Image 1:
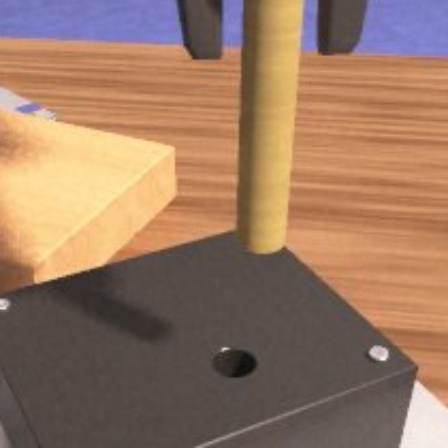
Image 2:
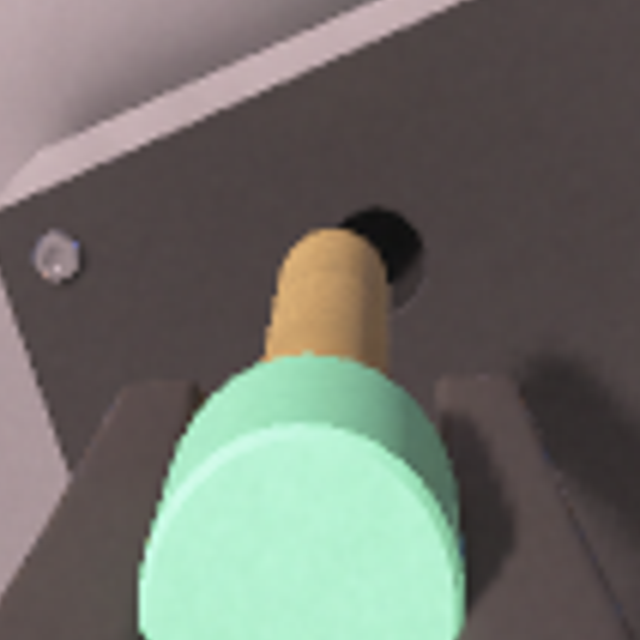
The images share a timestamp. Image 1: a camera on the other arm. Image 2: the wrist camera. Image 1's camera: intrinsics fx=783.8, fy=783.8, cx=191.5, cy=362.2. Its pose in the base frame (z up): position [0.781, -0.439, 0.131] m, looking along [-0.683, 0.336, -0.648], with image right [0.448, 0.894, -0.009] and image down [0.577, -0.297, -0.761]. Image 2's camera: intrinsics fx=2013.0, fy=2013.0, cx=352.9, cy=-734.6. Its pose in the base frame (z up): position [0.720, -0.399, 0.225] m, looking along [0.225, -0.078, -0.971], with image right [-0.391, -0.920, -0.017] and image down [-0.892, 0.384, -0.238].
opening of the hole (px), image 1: (233, 362)
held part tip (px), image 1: (260, 242)
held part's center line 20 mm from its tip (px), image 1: (266, 125)
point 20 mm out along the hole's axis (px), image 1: (236, 276)
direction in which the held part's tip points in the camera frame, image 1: [0.01, 0.77, 0.64]
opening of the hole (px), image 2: (377, 262)
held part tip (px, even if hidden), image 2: (333, 286)
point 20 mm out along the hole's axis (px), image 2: (375, 324)
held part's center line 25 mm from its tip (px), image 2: (323, 392)
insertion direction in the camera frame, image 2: [0.02, 0.24, 0.97]
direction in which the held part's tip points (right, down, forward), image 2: [0.02, 0.23, 0.97]
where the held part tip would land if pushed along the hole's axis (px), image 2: (342, 201)
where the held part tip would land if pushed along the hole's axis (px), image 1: (252, 378)

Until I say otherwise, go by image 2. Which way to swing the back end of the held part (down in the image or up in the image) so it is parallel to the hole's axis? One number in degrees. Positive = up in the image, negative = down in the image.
0

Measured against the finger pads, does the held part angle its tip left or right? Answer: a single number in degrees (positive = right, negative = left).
0

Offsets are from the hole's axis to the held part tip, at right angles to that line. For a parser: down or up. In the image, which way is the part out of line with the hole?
up

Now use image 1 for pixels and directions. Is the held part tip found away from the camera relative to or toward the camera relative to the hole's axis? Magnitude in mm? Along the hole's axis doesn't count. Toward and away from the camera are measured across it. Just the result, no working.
toward, 4.5 mm

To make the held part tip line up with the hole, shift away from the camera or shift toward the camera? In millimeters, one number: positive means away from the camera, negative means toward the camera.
4.5
